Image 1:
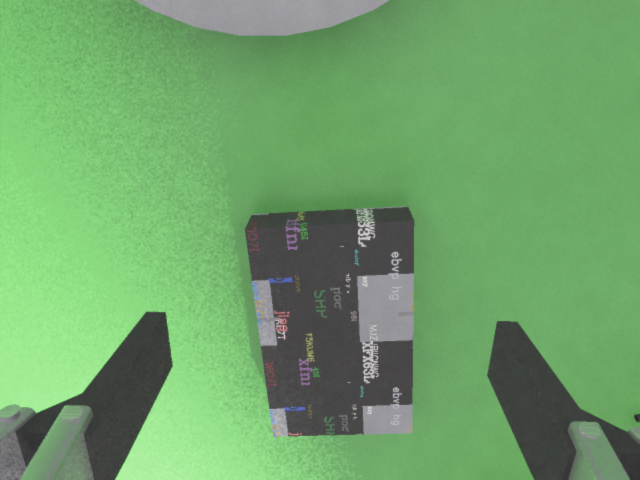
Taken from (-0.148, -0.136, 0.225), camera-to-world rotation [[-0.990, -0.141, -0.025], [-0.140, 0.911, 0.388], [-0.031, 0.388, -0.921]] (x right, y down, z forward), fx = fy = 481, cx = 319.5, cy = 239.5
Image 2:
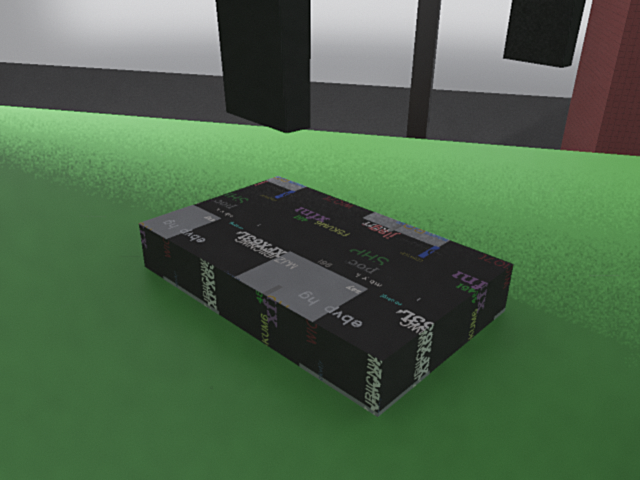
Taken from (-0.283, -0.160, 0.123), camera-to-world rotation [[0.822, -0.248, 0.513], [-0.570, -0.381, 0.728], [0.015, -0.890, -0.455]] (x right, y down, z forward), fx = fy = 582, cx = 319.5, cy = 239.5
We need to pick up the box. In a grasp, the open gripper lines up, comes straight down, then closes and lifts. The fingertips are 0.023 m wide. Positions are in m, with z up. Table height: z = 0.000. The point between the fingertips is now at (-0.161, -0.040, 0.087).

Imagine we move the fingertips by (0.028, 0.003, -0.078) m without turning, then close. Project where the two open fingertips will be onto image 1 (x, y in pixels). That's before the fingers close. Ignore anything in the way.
(162, 246) and (386, 252)

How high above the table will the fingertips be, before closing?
0.010 m

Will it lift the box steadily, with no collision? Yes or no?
No

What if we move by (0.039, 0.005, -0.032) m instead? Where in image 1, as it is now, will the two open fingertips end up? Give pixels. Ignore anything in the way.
(100, 291) and (370, 298)

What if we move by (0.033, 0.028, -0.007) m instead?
(85, 379) and (377, 388)

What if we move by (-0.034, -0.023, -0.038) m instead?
(285, 247) and (563, 254)

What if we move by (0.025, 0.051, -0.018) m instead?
(121, 408) and (384, 416)

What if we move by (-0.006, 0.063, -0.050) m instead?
(211, 389) and (437, 396)

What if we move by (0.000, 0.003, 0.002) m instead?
(167, 352) and (491, 362)

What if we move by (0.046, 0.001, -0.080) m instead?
(128, 235) and (351, 240)

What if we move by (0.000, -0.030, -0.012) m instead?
(182, 246) and (505, 254)
